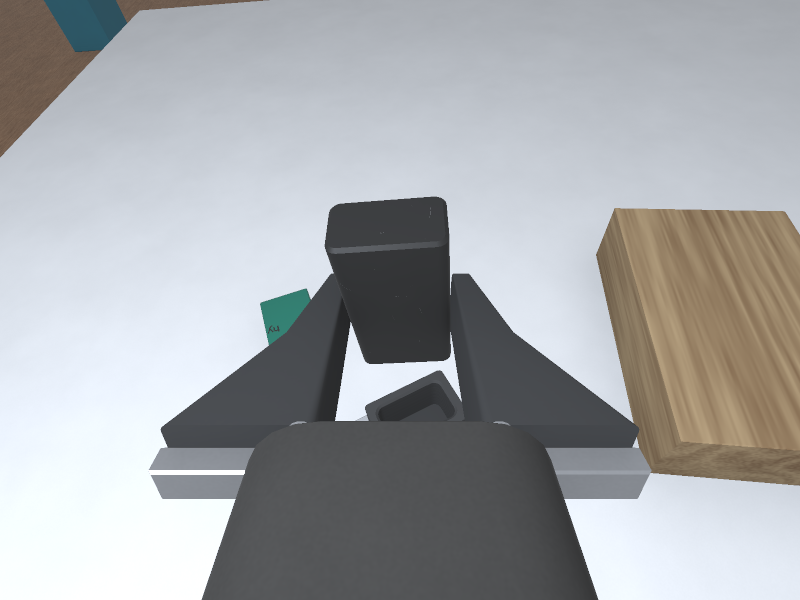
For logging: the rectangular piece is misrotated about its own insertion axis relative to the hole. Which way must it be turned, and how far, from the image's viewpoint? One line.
counterclockwise 27 degrees
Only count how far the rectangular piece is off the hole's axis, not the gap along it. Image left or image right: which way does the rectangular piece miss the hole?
Image left
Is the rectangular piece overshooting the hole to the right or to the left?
left
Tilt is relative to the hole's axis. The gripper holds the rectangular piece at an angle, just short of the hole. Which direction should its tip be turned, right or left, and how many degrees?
Left, 2 degrees
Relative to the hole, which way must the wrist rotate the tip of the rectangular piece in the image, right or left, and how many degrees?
Left, 2 degrees
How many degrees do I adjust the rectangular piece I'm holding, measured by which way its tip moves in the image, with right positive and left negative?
-2°
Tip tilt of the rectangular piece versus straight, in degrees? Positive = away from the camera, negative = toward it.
+3°
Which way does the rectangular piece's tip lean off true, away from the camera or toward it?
Away
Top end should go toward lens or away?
away
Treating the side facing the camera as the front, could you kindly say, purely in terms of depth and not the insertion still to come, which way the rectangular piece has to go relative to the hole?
Toward the front
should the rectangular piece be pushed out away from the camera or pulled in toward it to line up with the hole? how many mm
pulled in toward the camera, 4.5 mm
